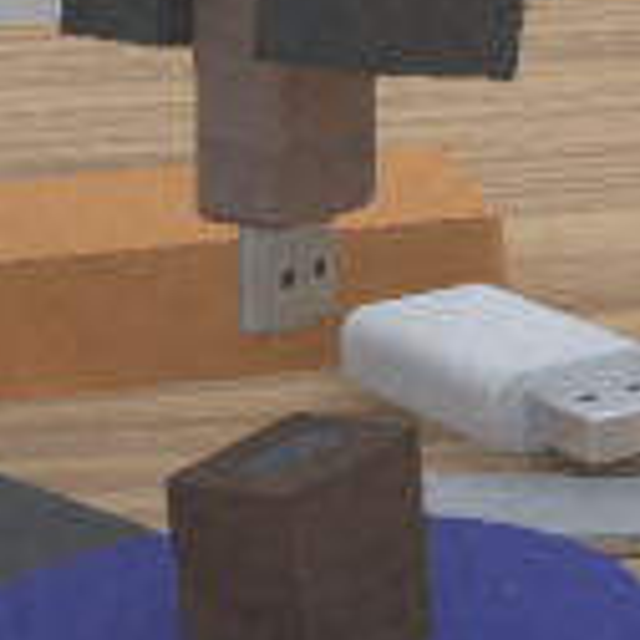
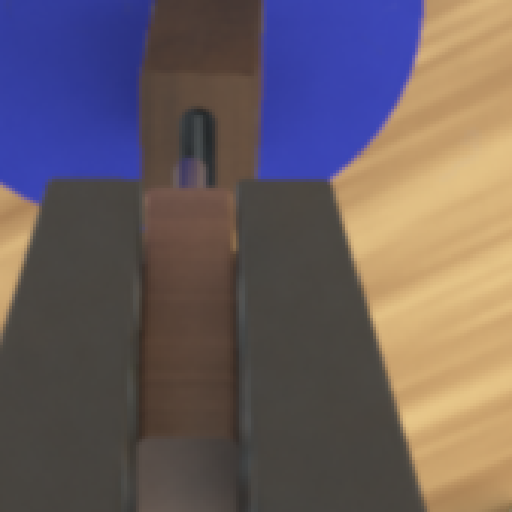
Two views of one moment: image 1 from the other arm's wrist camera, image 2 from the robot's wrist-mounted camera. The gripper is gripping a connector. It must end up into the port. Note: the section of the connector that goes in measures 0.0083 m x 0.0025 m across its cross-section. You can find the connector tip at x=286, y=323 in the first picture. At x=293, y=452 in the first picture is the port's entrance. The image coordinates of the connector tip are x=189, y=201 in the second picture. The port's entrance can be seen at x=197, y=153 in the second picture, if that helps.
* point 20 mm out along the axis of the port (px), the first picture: x=265, y=136
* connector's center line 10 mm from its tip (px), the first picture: x=286, y=163
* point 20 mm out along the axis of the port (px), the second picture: x=181, y=295
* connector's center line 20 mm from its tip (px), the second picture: x=188, y=341
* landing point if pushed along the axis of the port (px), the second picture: x=196, y=147
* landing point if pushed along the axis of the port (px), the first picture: x=297, y=449
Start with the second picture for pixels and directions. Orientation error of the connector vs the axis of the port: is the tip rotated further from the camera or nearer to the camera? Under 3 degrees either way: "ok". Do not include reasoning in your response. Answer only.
further
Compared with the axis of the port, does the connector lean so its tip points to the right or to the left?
left
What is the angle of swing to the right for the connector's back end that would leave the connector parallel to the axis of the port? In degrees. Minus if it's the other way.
-3
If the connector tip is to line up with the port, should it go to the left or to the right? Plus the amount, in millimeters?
right, 0.2 mm
